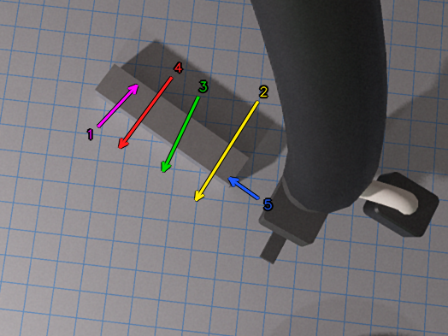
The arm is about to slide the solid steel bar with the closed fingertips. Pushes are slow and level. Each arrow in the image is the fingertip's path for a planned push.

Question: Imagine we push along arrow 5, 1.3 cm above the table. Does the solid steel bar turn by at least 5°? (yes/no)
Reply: no
